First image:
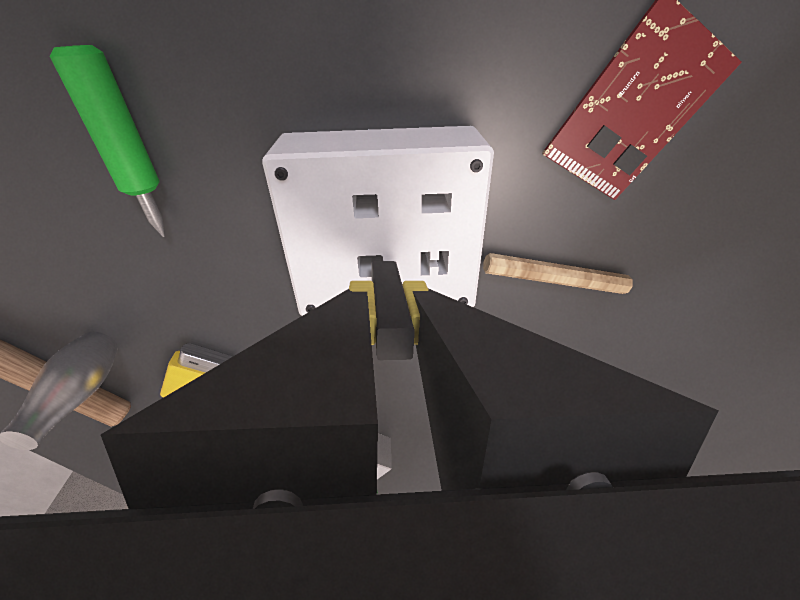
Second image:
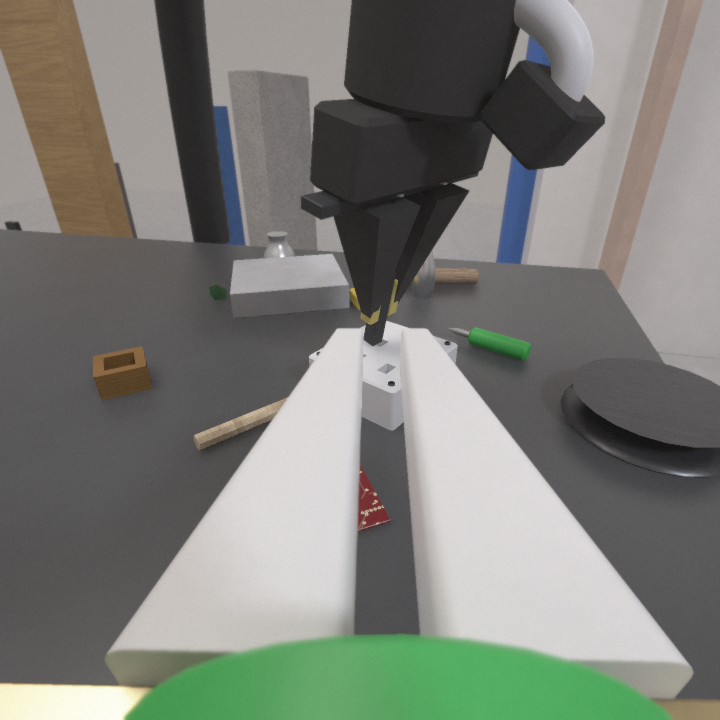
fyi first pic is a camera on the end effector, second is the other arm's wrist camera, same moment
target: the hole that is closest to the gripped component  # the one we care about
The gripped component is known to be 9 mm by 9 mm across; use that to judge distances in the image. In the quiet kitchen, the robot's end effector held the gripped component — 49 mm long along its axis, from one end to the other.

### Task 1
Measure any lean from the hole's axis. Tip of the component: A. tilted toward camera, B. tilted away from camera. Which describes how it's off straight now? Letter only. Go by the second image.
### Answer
B
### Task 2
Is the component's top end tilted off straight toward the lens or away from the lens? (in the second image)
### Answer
Toward the lens, 10 degrees.
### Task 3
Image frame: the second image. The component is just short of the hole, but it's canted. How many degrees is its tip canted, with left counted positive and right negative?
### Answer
+8°
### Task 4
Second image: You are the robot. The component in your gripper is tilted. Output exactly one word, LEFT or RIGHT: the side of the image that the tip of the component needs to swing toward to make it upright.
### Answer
RIGHT
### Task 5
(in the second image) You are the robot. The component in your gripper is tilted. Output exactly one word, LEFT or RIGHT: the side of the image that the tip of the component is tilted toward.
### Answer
LEFT
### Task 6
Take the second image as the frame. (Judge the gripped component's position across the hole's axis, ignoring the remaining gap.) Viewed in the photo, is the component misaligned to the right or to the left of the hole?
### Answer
Left
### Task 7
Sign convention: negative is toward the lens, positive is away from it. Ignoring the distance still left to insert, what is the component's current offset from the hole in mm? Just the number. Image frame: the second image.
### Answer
-3
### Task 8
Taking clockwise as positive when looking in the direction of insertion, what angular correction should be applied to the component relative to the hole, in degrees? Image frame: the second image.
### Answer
-5°
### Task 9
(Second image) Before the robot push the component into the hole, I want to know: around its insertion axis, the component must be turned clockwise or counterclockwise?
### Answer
Counterclockwise
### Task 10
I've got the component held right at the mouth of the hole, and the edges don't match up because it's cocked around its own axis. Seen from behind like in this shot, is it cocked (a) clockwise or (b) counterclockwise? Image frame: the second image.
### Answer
a
